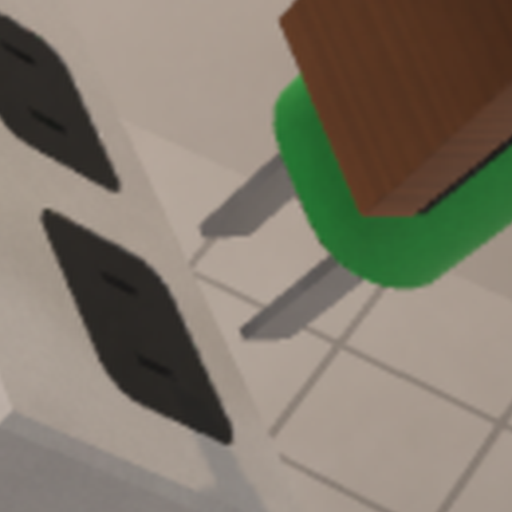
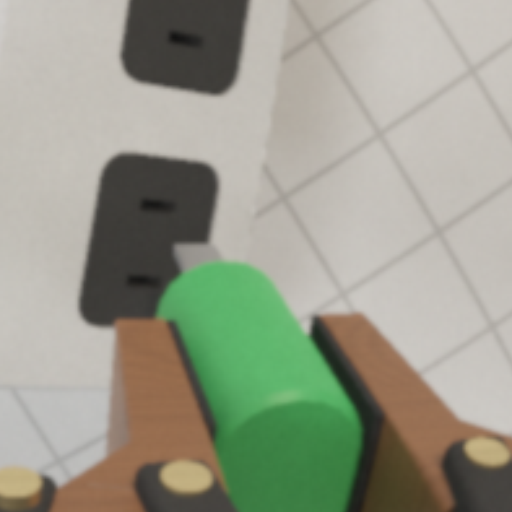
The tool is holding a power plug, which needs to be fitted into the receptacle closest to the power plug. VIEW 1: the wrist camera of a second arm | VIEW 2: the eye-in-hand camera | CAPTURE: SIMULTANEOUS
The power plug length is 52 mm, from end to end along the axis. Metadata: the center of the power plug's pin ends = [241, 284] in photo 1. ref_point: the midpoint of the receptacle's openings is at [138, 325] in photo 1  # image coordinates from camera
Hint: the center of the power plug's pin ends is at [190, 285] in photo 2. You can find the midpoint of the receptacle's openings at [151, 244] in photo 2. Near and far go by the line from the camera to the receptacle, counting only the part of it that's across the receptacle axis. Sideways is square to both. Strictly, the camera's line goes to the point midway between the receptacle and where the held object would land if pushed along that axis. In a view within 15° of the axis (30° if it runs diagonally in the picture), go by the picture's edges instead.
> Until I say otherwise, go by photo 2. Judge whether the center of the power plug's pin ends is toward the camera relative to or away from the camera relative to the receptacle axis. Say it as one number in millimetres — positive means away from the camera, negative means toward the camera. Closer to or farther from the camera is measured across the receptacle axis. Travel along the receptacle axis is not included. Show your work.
Photo 2: tip at [190, 285], receptacle at [151, 244]
Photo 1: tip at [241, 284], receptacle at [138, 325]
Let g be the gap along the axis, d the offset away from photo 2's camera, and s the offset downward in photo 2
s ≈ 3.3 mm
In photo 2 it looks 8.1 mm out along the axis: 0.55 g + 0.84 d - 0.02 s = 8.1
In photo 1 it looks 10.5 mm out along the axis: 0.94 g + 0.18 d - 0.28 s = 10.5
Solving: g = 11.8 mm, d = 2.0 mm
Final answer: 2.0

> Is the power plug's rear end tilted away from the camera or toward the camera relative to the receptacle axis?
toward

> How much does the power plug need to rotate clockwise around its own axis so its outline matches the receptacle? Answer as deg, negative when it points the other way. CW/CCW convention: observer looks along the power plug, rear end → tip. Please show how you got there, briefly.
Across its tip, its midline runs from [170, 285] to [209, 284]
Matched to the receptacle, that would run from [171, 282] to [209, 288]
So it's rolled about 11° counterclockwise
Final answer: 11

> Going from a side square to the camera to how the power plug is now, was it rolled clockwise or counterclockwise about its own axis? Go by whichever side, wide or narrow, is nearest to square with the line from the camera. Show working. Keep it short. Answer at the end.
Across its tip, its midline runs from [170, 285] to [209, 284]
Square to the camera, that would run from [171, 294] to [208, 276]
So it's rolled about 28° clockwise
Final answer: clockwise

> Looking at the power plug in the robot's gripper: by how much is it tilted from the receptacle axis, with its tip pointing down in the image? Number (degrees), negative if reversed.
-17
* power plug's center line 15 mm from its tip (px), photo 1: [339, 200]
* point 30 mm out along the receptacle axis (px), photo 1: [369, 135]
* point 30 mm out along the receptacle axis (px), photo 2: [258, 292]
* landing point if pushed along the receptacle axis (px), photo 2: [152, 267]
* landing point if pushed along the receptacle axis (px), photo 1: [155, 353]
